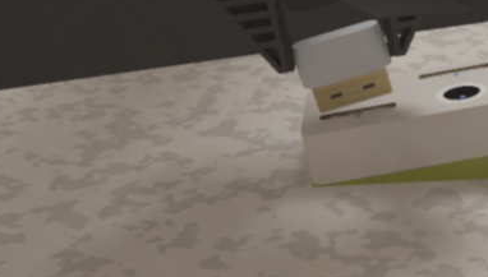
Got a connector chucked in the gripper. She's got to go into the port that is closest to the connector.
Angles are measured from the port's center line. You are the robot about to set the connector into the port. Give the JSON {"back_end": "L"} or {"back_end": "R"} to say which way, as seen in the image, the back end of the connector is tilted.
{"back_end": "L"}
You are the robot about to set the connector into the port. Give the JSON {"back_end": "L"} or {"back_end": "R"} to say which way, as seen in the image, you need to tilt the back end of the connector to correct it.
{"back_end": "R"}
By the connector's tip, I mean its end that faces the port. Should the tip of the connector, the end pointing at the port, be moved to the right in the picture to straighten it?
No
